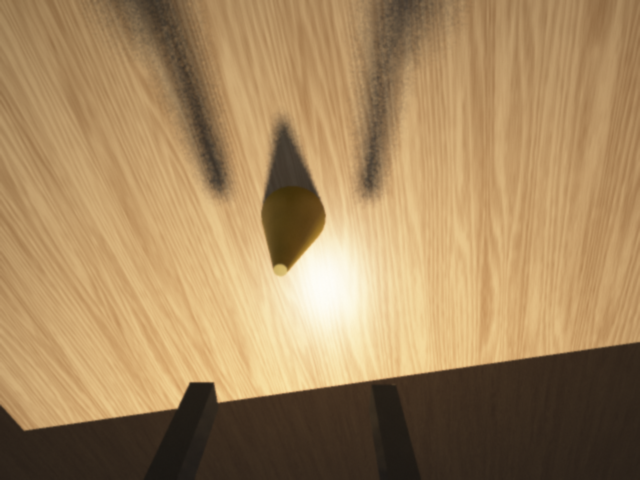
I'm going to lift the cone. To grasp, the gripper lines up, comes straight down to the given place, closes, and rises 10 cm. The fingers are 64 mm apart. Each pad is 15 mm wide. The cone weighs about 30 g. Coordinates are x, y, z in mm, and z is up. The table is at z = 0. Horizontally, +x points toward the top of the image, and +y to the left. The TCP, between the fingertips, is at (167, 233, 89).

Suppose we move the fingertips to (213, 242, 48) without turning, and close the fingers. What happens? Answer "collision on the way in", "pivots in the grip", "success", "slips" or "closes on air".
success

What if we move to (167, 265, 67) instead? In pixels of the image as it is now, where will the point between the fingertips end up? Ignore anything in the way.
(231, 354)

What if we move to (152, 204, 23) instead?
(348, 321)

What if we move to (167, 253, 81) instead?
(250, 377)

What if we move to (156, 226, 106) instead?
(309, 452)
